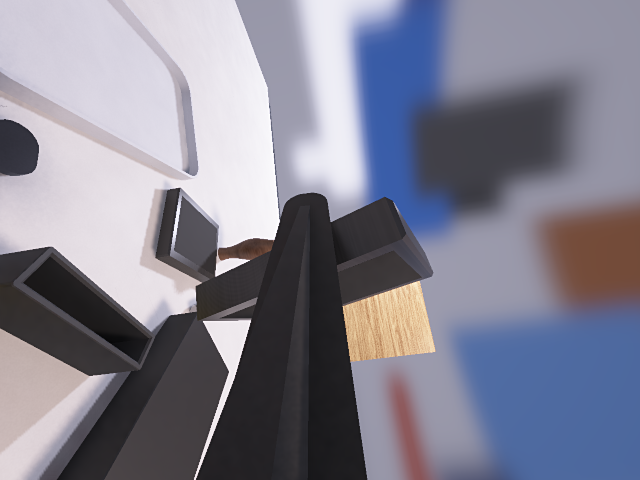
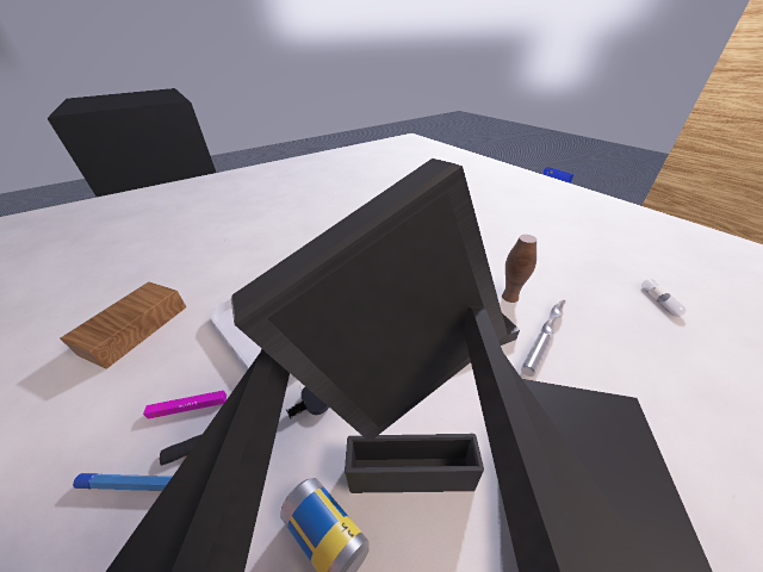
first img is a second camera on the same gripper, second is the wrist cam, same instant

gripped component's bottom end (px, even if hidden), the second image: (432, 377)
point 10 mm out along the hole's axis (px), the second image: (413, 444)
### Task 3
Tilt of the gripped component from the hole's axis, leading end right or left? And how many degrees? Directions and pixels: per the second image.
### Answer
right, 21°
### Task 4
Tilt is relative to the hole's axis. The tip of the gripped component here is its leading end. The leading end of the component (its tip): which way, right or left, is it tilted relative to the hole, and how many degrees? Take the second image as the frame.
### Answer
Right, 21°
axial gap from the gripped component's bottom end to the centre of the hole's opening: 75.9 mm
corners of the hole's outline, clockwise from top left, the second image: (352, 440), (471, 438), (477, 464), (350, 466)
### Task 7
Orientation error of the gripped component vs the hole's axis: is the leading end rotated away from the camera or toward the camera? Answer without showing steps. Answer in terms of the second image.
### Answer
away
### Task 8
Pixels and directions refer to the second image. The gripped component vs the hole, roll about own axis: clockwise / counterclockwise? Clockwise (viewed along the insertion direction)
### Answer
counterclockwise
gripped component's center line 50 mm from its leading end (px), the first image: (355, 270)
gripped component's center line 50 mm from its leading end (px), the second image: (382, 294)
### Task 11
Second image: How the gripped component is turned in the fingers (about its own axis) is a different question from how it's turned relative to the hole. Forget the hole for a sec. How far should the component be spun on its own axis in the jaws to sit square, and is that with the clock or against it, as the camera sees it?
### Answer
28 degrees with the clock
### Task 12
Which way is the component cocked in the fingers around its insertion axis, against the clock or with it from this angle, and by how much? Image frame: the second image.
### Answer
Against the clock, 28°
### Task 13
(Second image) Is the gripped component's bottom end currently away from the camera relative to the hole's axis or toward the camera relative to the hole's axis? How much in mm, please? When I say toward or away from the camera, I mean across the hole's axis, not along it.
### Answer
toward, 2.4 mm
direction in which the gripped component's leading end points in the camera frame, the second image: [0.40, 0.67, 0.62]
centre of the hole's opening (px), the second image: (412, 452)
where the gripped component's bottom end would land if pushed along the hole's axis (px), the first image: (105, 328)
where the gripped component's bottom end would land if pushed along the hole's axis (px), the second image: (422, 458)
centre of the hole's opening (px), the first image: (101, 316)
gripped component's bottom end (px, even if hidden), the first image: (257, 307)
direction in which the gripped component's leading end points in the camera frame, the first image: [-0.85, 0.38, 0.36]
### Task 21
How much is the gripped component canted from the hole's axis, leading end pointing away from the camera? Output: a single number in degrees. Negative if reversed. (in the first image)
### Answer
20
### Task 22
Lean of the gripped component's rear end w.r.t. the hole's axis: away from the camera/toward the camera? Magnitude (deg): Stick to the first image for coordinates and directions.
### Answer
toward, 20°
